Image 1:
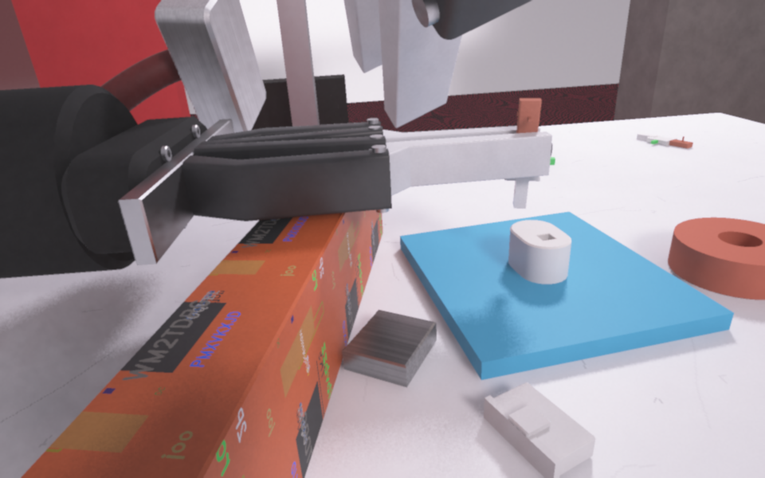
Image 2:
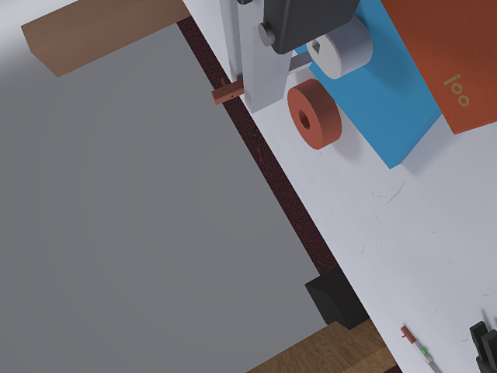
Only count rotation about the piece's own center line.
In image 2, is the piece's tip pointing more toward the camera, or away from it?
away

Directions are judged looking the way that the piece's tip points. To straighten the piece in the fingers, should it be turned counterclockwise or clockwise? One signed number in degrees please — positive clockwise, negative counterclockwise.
-13

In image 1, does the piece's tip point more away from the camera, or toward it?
away

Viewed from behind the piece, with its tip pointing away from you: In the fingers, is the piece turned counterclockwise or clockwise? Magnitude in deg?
clockwise, 13 degrees

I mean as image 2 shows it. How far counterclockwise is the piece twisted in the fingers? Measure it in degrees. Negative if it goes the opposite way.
-13
